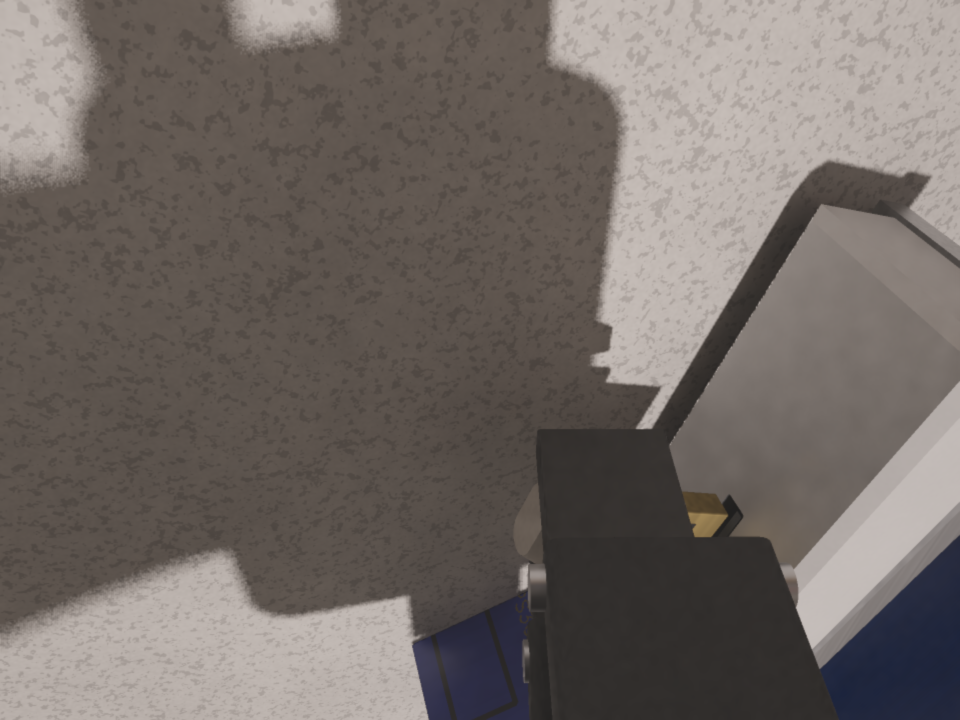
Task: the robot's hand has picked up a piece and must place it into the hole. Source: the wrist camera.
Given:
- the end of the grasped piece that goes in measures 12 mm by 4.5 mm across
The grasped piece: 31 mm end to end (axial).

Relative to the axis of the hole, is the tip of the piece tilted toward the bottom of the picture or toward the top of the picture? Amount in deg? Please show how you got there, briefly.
Tip at [704, 528]
30 mm back along its center line: [538, 519]
If it were straight, that would be at [539, 534]
The difference has a component of 14.5 px toward the top of the picture
At about 7.01 px/mm, that's 14.5 / 7.01 = 2.1 mm
Its tail end leans asin(2.1 / 30) = 4° that way, so its tip points toward the bottom of the picture
Answer: 4° down
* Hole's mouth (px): [718, 529]
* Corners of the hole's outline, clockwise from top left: [729, 492], [744, 516], [707, 564], [694, 540]
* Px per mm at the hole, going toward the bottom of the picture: 6.3
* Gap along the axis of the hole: 3.6 mm
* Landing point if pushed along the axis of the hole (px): [721, 527]
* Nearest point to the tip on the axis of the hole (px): [700, 529]
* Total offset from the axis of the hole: 0.9 mm
